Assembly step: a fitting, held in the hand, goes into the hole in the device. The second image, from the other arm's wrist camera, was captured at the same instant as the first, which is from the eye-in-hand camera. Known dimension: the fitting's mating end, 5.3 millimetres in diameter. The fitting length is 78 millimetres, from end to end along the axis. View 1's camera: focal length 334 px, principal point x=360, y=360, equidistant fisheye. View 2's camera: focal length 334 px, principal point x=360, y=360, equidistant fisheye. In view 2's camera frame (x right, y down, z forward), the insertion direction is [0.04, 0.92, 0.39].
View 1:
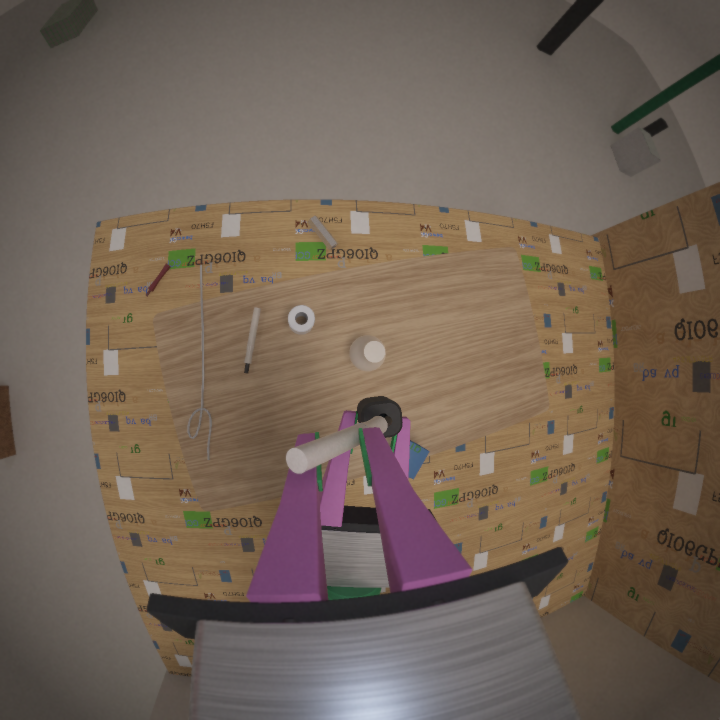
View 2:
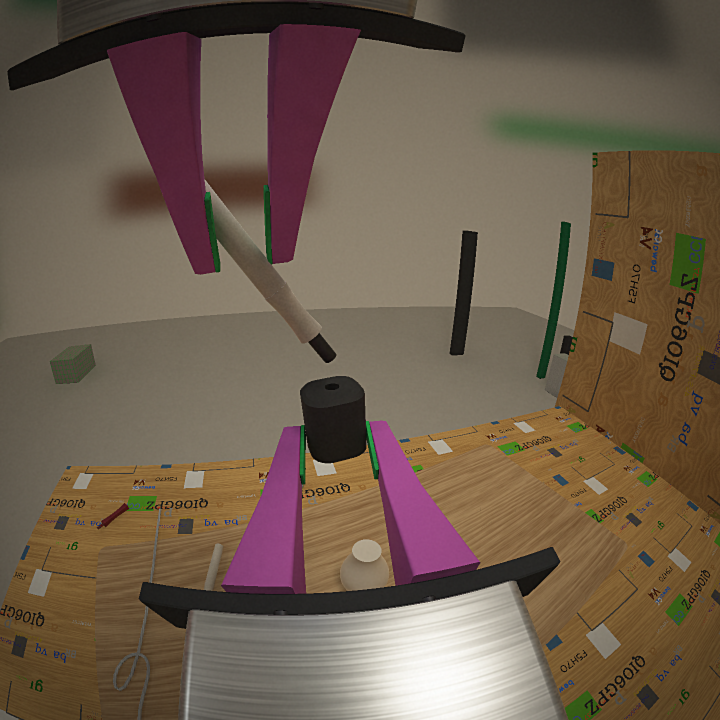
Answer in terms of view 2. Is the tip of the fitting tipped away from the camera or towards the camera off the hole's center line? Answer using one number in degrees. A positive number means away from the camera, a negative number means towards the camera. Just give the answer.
6
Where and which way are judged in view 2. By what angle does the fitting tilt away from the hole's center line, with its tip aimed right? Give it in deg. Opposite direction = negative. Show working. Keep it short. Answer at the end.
Tip at x=330, y=358
50 mm back along its center line: x=242, y=249
If it were straight, that would be at x=321, y=218
The difference has a component of 79.9 px left
At about 3.05 px/mm, that's 79.9 / 3.05 = 26.2 mm
Its tail end leans asin(26.2 / 50) = 32° that way, so its tip points right
Final answer: 32
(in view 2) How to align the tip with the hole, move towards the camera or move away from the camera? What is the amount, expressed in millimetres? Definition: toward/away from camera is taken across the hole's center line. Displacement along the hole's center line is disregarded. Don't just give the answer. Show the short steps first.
View 2: tip at x=330, y=358, hole at x=332, y=386
View 1: tip at x=387, y=420, hole at x=383, y=418
Let g be the gap along the axis, d the offset away from view 2's camera, and s the offset to the right in view 2
s ≈ 0.4 mm
In view 2 it looks 10.3 mm out along the axis: 0.89 g + 0.46 d = 10.3
In view 1 it looks -0.7 mm across the axis (down is positive): -0.81 d - 0.59 s = -0.7
Solving: g = 11.3 mm, d = 0.6 mm
Final answer: Towards, 0.6 mm
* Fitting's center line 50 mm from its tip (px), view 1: x=340, y=442
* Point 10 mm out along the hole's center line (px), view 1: x=386, y=421
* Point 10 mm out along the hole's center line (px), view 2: x=330, y=362
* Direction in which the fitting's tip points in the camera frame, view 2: [0.54, 0.70, 0.46]
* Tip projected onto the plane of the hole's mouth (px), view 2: x=333, y=385
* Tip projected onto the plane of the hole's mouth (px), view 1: x=384, y=417
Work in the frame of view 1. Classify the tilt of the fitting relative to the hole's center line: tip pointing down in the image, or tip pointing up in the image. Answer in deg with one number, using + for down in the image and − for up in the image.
-1
